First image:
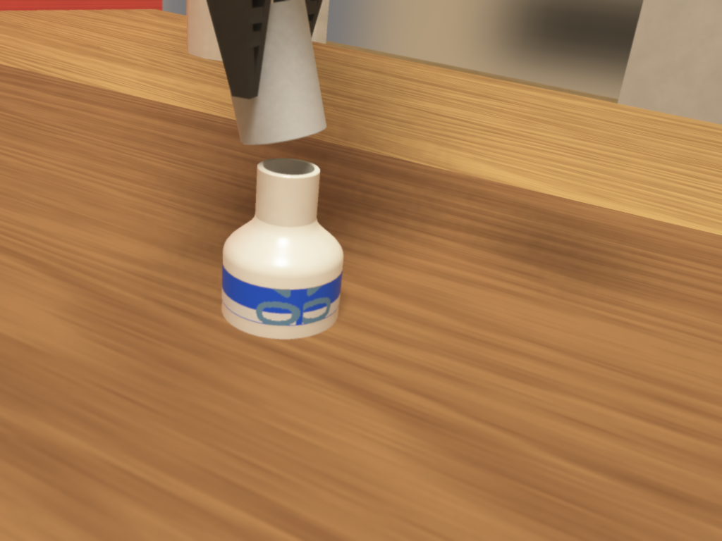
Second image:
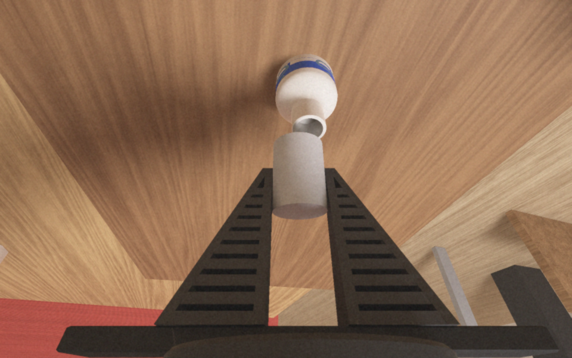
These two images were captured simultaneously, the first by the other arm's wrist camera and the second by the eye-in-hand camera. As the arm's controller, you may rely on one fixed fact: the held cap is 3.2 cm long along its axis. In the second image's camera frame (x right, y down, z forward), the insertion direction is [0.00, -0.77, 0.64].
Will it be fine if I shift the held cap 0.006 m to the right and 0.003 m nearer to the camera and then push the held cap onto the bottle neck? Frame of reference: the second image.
No. Tilt the held cap's tail end 15° nearer to the camera, pivoting on its leading end. Then make that move, and guide it straight on.
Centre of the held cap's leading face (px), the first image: [283, 134]
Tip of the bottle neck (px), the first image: [289, 166]
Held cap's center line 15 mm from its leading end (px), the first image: [272, 76]
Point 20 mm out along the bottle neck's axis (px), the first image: [293, 88]
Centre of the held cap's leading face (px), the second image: [297, 145]
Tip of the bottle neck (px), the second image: [308, 129]
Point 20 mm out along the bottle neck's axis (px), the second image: [311, 160]
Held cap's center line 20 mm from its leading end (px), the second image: [298, 185]
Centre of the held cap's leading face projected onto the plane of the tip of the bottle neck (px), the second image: [297, 136]
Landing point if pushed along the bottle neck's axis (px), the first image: [282, 159]
